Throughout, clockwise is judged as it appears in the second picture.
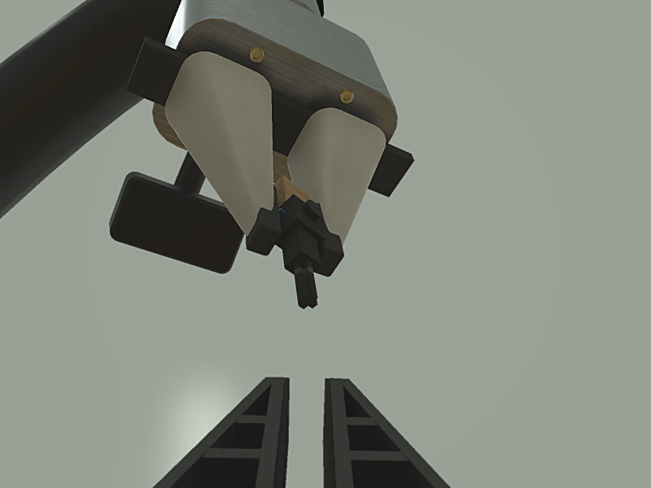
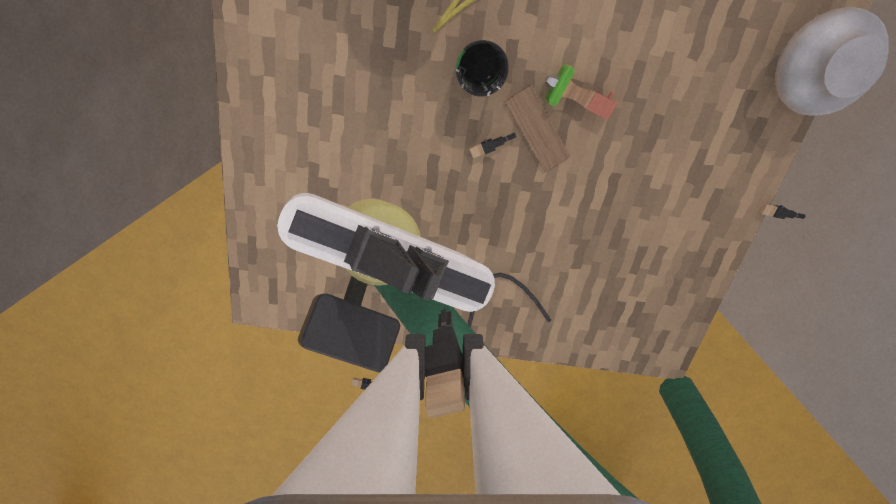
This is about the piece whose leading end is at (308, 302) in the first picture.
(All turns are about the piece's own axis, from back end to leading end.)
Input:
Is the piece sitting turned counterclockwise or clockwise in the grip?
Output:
counterclockwise
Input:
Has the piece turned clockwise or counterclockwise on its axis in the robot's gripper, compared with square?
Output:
counterclockwise
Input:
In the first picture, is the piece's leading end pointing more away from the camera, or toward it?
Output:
toward
